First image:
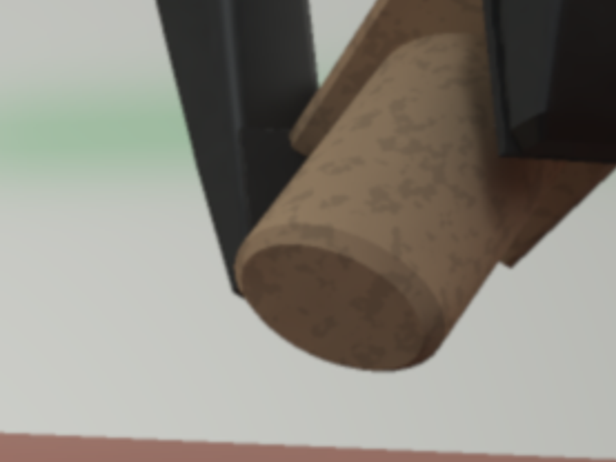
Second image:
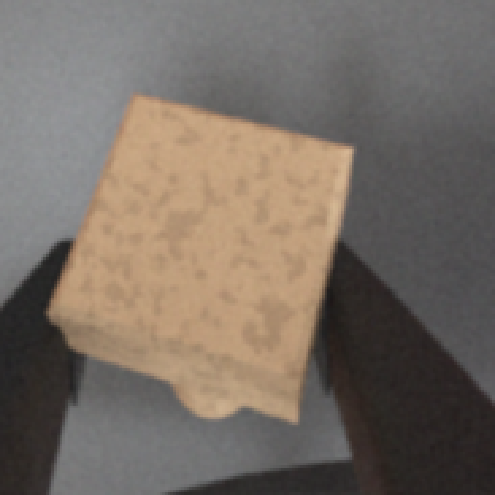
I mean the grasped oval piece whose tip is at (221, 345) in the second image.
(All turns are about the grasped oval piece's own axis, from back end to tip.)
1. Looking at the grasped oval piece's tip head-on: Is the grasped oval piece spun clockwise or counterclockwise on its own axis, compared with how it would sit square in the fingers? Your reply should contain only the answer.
counterclockwise

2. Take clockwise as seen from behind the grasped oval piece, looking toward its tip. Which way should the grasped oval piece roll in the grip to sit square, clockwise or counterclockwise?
counterclockwise

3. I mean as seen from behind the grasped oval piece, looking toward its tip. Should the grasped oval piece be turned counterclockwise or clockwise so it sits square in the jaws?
counterclockwise
